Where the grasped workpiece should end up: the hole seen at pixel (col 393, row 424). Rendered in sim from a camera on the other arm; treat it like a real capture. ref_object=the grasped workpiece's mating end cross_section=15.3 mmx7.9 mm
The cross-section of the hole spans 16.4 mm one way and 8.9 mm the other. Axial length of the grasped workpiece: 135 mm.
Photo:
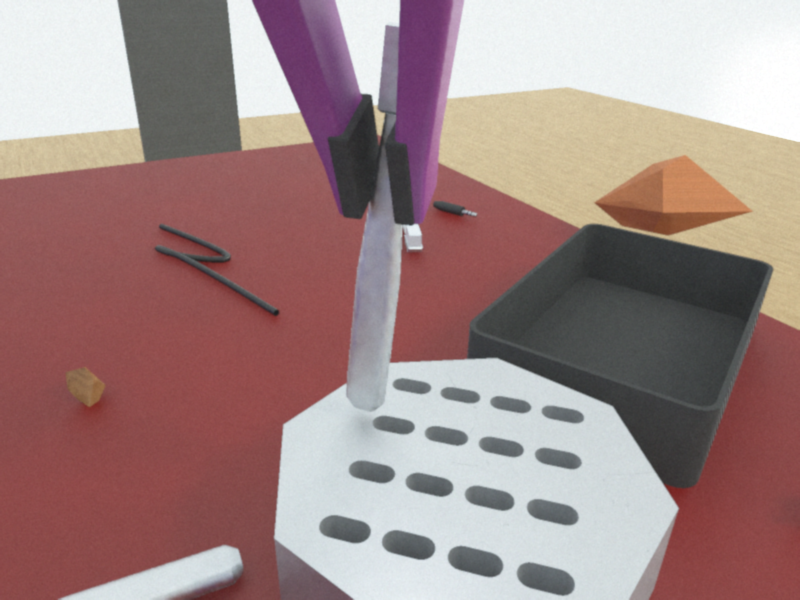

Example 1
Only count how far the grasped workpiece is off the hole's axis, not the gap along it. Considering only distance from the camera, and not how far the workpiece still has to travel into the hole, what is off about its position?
It is too far from the camera
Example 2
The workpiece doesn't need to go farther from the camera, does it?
No, it doesn't.
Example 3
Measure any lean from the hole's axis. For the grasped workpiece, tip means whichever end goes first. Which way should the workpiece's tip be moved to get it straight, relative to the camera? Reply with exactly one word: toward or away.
away
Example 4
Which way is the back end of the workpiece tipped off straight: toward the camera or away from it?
The back end is tipped away from the camera.
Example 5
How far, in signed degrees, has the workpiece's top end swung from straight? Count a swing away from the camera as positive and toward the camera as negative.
+3°
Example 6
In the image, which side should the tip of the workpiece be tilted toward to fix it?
Right
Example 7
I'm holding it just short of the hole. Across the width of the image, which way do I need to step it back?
To the right.
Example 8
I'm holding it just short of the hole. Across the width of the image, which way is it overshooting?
To the left.
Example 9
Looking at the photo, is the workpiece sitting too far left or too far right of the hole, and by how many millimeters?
Too far left, 11.1 mm
